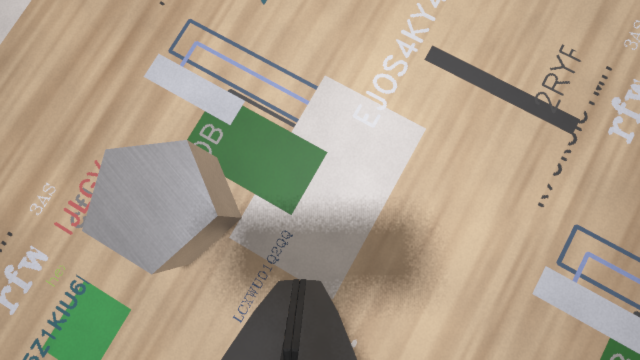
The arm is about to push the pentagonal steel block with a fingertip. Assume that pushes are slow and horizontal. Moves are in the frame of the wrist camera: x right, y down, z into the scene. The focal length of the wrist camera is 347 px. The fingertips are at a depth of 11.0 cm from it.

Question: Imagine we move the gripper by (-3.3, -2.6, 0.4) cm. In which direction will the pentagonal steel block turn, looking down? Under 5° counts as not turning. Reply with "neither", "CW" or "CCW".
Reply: CCW

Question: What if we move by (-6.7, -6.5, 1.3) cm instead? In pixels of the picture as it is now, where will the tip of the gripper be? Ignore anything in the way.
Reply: (112, 92)

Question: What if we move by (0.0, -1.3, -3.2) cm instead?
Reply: (292, 272)
